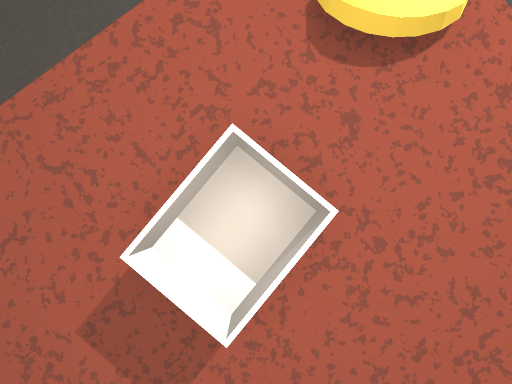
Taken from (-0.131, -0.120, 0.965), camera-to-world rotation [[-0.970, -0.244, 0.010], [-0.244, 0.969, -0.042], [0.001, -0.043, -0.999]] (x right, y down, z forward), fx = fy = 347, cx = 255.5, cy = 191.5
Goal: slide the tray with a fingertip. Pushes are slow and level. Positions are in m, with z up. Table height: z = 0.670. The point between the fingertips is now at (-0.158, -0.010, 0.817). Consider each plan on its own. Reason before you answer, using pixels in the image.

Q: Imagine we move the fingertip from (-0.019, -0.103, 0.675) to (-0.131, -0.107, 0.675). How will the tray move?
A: Center of mass: (232, 230)
Path: (120, 194) to (251, 221)
Looking along the push, its line passes 0.009 m left of the center of mass.
Pushing on the left turns it clockwise.
Answer: It slides, and turns clockwise by about 10° (seen from above).

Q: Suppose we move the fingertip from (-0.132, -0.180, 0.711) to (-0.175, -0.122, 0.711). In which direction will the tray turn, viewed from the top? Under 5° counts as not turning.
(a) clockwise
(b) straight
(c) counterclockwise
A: Center of mass: (232, 230)
Path: (276, 128) to (313, 218)
Looking along the push, its line passes 0.059 m left of the center of mass.
Pushing on the left turns it clockwise.
Answer: a
